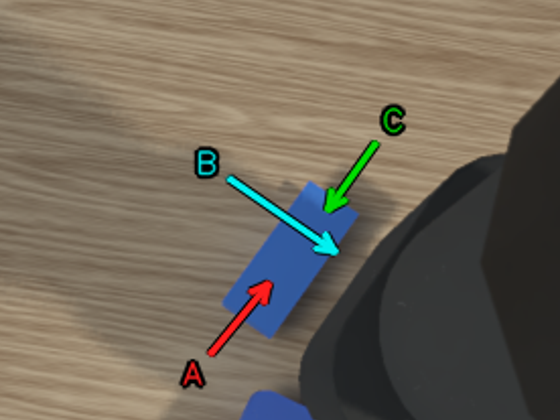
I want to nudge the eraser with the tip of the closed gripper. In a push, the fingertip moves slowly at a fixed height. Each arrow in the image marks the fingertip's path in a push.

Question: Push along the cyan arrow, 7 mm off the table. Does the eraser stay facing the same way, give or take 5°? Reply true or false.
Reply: false
